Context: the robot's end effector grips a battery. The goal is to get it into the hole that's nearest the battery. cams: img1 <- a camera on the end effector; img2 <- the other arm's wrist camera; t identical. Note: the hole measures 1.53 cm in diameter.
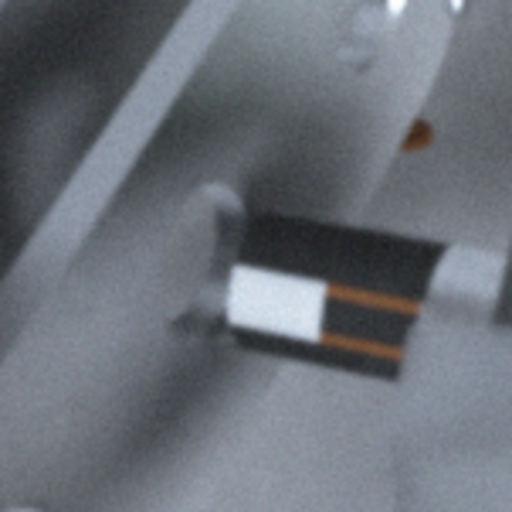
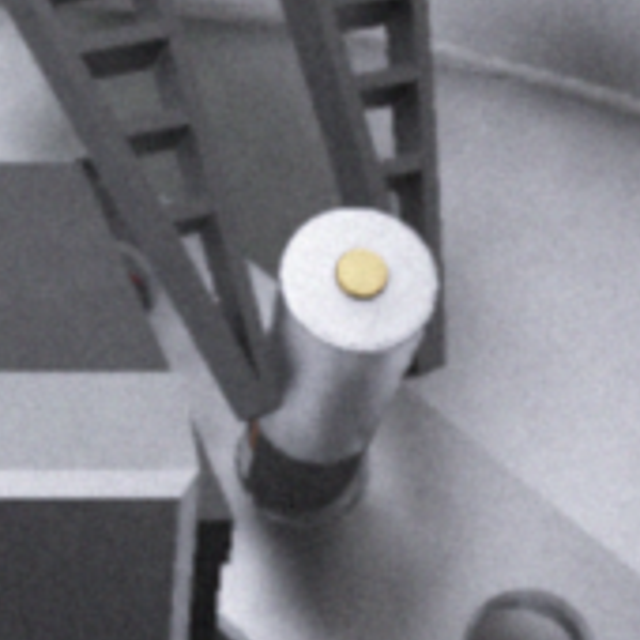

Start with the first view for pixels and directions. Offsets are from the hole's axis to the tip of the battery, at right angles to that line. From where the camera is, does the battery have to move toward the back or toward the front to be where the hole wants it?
front

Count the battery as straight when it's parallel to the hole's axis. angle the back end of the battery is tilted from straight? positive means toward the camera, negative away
-8°

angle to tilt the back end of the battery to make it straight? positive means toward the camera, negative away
+8°

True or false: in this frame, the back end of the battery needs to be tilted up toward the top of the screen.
False

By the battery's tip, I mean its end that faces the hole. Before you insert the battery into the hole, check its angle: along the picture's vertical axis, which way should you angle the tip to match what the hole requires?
Up

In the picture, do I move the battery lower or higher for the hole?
Move it higher in the picture.

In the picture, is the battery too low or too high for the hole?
It's too low in the picture.
